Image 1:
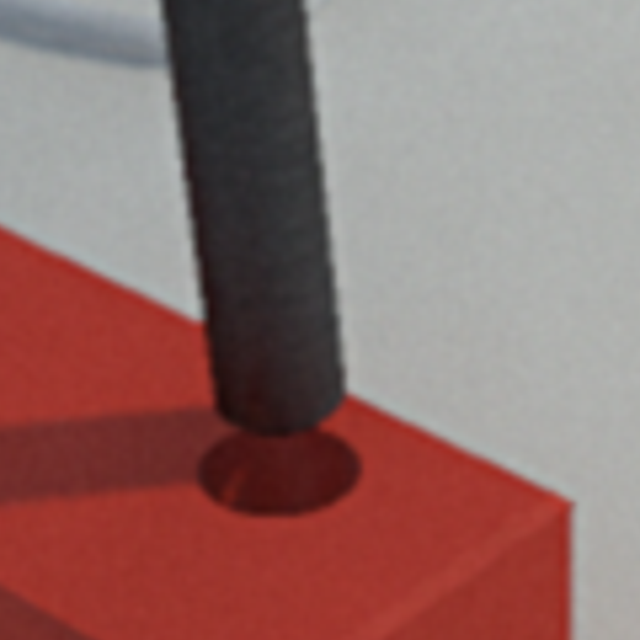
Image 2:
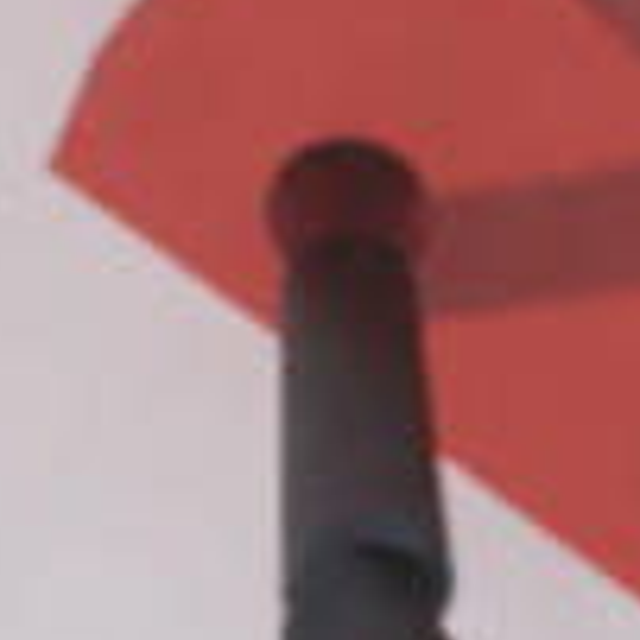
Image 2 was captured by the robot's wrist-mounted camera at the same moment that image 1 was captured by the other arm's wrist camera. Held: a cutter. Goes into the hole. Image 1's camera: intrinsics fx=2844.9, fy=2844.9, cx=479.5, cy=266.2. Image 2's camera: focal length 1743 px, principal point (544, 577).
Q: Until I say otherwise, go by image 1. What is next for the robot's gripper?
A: Tilt the cutter's rear end 4° to the right, pivoting on its leading end. Move the cutter 5 mm toward the viewer. Then guide it straight in.
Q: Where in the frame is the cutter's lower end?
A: (281, 407)
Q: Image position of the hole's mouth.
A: (279, 469)
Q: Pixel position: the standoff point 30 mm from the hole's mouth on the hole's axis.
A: (264, 163)
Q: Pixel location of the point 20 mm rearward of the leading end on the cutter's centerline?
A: (257, 207)
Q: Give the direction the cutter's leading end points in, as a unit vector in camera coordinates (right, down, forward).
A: [0.06, 0.86, 0.51]
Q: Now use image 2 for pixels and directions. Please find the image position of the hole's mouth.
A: (348, 215)
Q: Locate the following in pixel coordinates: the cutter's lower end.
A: (348, 287)
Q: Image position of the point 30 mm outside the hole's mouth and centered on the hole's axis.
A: (334, 395)
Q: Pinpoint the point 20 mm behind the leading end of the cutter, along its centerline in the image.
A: (356, 408)
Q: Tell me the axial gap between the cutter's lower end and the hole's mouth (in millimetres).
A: 3
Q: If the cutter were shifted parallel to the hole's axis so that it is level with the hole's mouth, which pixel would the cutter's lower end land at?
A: (349, 271)
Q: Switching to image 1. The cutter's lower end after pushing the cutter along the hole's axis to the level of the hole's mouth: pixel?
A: (283, 435)
